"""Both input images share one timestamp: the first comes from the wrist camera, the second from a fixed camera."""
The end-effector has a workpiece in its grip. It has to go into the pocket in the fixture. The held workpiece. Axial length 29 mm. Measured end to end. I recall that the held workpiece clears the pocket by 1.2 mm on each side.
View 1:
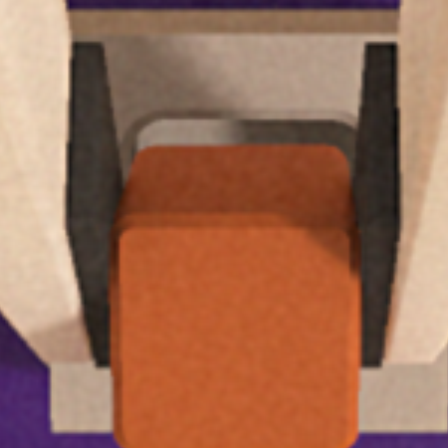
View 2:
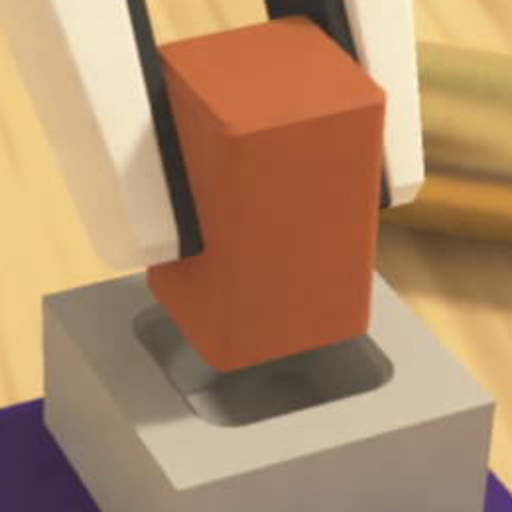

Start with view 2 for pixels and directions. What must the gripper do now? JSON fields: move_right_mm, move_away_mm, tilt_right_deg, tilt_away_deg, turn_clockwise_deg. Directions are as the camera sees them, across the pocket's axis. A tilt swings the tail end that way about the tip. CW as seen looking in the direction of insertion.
{"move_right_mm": 0.7, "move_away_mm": 0.2, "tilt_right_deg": 0, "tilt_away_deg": 0, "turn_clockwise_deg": 0}
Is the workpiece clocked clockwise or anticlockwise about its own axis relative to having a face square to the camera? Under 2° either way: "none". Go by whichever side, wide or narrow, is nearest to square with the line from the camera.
Anticlockwise
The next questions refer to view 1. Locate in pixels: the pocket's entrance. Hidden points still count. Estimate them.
(249, 238)
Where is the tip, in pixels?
(240, 248)
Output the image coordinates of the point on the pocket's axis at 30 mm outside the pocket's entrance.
(245, 327)
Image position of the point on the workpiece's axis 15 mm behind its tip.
(237, 292)
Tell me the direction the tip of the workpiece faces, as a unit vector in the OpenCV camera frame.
[0.00, -0.28, 0.96]
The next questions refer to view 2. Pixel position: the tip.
(256, 310)
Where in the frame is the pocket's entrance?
(261, 346)
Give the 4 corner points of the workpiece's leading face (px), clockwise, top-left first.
(150, 286), (290, 251), (364, 335), (218, 374)
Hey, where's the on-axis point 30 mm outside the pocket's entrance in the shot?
(272, 97)
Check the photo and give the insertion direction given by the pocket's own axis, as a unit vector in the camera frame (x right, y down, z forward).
[0.00, 0.83, 0.56]
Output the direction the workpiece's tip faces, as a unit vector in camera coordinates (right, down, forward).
[0.00, 0.83, 0.56]
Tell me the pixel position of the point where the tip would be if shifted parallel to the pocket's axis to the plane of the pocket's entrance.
(254, 347)
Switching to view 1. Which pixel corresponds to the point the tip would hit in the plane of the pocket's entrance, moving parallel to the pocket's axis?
(241, 236)
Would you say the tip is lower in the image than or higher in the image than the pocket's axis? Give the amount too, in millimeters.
0 mm
